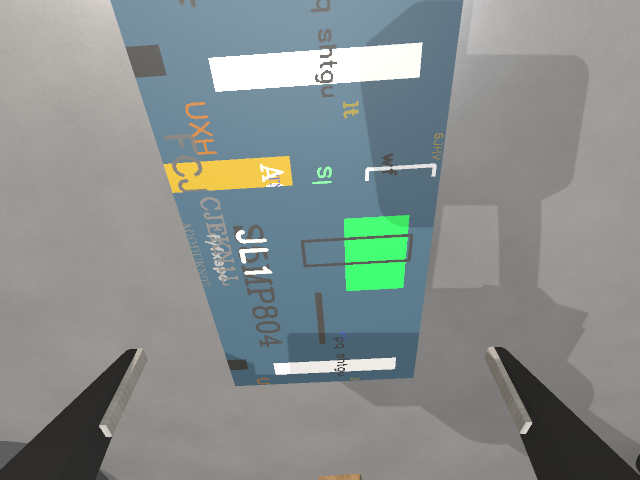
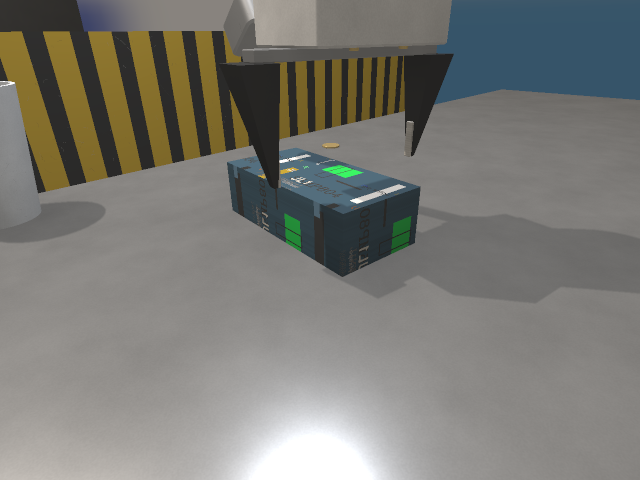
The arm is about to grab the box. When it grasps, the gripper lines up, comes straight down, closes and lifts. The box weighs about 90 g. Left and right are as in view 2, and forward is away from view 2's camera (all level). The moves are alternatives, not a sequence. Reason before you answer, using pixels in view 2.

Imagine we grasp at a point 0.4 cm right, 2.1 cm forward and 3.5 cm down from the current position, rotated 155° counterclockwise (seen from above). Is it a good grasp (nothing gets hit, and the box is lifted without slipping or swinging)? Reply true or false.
Open fingertips: [280, 214] and [419, 203]
Their height above the table: 1.6 cm
Way in: a finger hits the box at [276, 180].
Answer: false

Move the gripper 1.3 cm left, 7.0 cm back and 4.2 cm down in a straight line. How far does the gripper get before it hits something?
Path of the gripper's tip: [349, 169] to [330, 289]
Height above the table: 5.1 cm to 0.9 cm
After 2.7 cm, a finger hits the box at [408, 182].
Answer: About 2.7 cm

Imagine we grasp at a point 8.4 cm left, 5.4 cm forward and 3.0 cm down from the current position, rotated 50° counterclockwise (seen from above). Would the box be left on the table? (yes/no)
Open fingertips: [216, 212] and [251, 167]
Their height above the table: 2.2 cm
Way in: clear.
The fingers overlap it by 1.9 cm from their tips.
They only catch its edge, so the first finger pushes it aside.
Answer: yes

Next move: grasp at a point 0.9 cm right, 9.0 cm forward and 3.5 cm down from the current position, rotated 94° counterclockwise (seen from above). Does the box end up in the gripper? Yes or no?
Open fingertips: [315, 165] and [397, 193]
Their height above the table: 1.6 cm
Way in: clear.
Between the pads: nothing. They close 2.8 cm to the side of it.
Answer: No

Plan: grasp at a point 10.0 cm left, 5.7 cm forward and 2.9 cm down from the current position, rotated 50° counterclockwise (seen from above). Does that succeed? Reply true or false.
Open fingertips: [194, 210] and [234, 166]
Their height above the table: 2.3 cm
Way in: clear.
Between the pads: nothing. They close 0.6 cm to the side of it.
Answer: false

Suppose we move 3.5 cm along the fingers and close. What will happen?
Open fingertips: [282, 241] and [402, 203]
Their height above the table: 1.6 cm
Way in: clear.
The fingers overlap it by 2.4 cm from their tips.
Width at the pads: 6.6 cm
Once gripped, the pads press on it head-on.
Weight: about 90 g
Center of mass: [314, 200], 3.6 cm horizontally from the middle of where it's gripped
The pads can hold that.
Answer: It's held firmly, and lifts cleanly.

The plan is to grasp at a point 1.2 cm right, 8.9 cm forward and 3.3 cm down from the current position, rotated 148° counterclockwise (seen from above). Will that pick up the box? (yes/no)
Open fingertips: [296, 177] and [413, 174]
Their height above the table: 1.9 cm
Way in: a finger hits the box at [293, 152].
Answer: no
